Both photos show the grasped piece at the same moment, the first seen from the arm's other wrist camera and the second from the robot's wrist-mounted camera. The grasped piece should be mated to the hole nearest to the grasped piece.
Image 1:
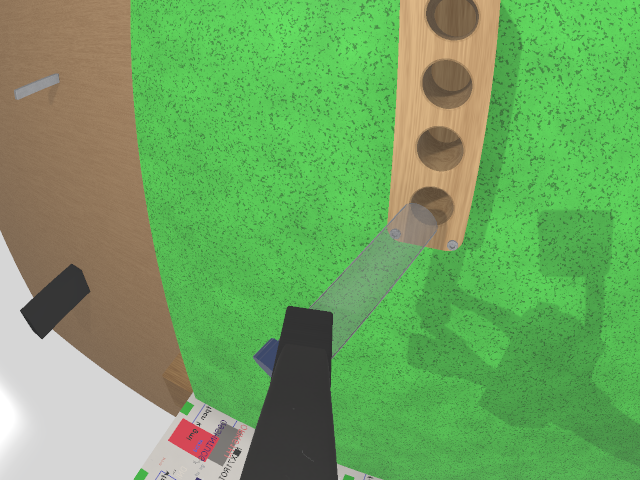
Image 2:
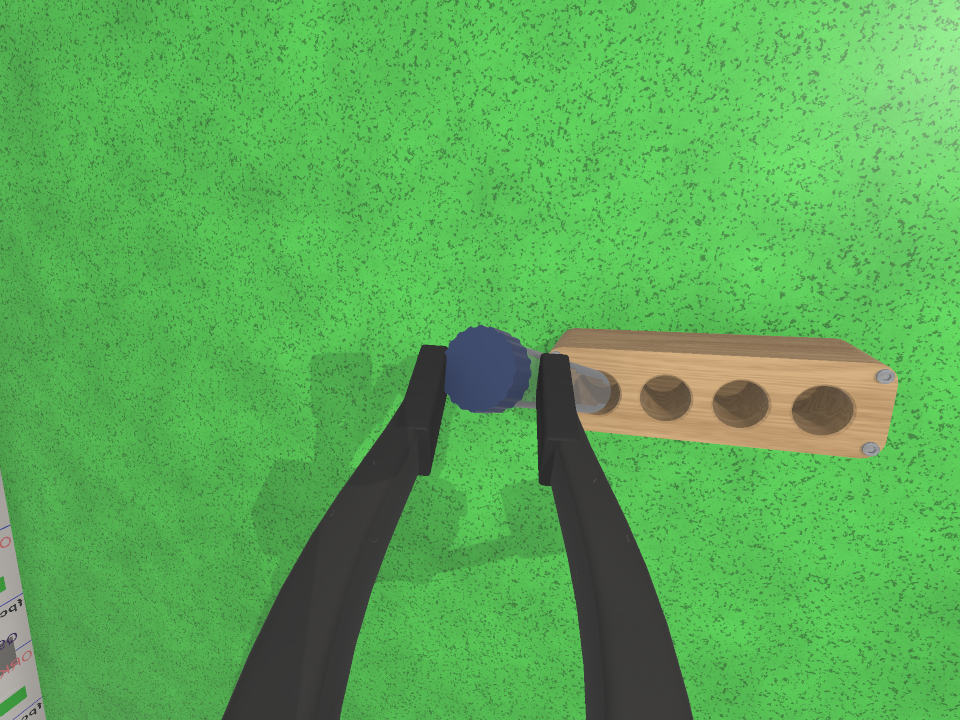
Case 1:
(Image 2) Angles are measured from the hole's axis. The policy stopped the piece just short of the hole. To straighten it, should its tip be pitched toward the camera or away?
Its tip should be pitched toward the camera.
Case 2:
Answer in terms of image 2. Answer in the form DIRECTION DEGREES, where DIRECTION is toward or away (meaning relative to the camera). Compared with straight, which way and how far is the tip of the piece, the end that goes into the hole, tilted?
away 17
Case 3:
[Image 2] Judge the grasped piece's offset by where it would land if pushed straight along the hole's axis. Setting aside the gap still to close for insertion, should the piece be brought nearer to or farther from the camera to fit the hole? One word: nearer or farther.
farther
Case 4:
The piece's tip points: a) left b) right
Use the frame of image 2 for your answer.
b
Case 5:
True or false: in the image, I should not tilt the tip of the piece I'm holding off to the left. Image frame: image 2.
False
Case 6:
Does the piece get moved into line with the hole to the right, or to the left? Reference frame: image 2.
right
